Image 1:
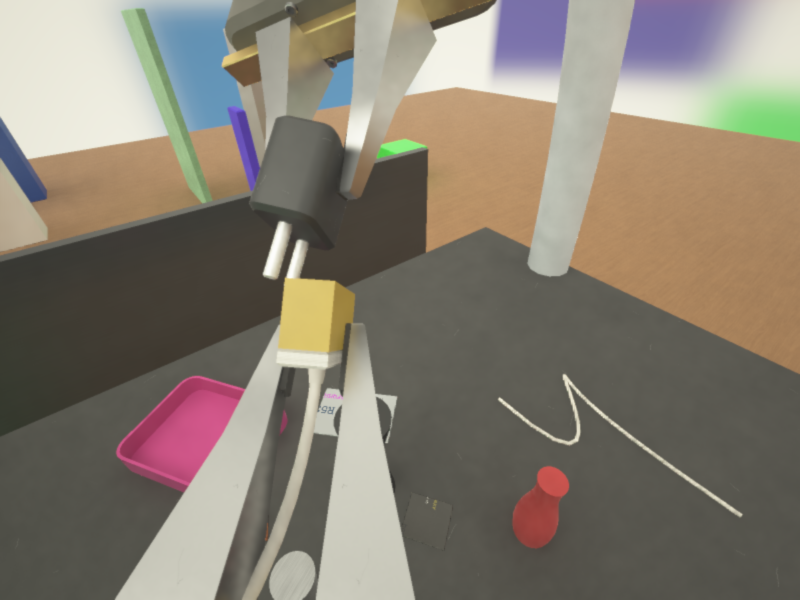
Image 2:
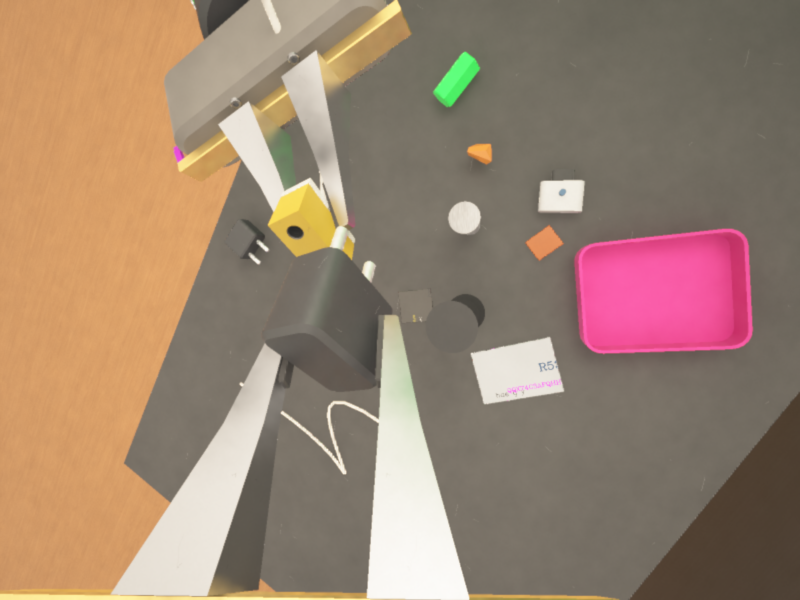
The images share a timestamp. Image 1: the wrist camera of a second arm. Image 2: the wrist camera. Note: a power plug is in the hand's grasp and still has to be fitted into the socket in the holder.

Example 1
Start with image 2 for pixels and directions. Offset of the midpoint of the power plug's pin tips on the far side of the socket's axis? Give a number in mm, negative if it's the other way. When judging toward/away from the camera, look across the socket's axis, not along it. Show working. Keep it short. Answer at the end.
Image 2: tip at (356, 248), socket at (311, 250)
Image 1: tip at (280, 283), socket at (324, 287)
Let g be the gap along the axis, d the offset away from image 2's camera, and s the offset to the right in image 2
s ≈ 16.4 mm
In image 2 it looks -6.0 mm out along the axis: 0.65 g + 0.76 d - 0.07 s = -6.0
In image 1 it looks -0.2 mm out along the axis: 0.99 g - 0.06 d - 0.09 s = -0.2
Solving: g = 0.9 mm, d = -7.1 mm
So: -7.1

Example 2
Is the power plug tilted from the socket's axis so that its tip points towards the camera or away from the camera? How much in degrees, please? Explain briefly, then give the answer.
Tip at (356, 248)
30 mm back along its center line: (338, 312)
If it were straight, that would be at (348, 306)
The difference has a component of 9.3 px away from the camera
At about 2.07 px/mm, that's 9.3 / 2.07 = 4.5 mm
Its rear end leans asin(4.5 / 30) = 9° that way, so its tip points towards the camera
So: 9 degrees towards

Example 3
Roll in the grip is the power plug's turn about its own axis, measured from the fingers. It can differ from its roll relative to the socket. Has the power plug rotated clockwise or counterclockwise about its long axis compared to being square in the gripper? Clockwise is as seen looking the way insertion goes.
counterclockwise

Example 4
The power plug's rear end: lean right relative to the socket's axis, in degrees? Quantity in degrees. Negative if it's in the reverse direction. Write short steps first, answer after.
Tip at (356, 248)
30 mm back along its center line: (338, 312)
If it were straight, that would be at (348, 306)
The difference has a component of 8.0 px left
At about 3.11 px/mm, that's 8.0 / 3.11 = 2.6 mm
Its rear end leans asin(2.6 / 30) = 5° that way, so its tip points right
So: -5
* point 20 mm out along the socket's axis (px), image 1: (330, 225)
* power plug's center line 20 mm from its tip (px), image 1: (296, 227)
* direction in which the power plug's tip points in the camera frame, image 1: [-0.24, 0.96, -0.13]
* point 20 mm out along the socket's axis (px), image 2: (300, 287)
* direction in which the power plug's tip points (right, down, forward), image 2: [0.13, -0.79, 0.60]
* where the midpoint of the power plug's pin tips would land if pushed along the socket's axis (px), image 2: (357, 246)
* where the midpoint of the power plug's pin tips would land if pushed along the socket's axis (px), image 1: (280, 286)

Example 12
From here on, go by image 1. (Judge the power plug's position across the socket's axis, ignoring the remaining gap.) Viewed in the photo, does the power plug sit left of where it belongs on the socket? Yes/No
Yes
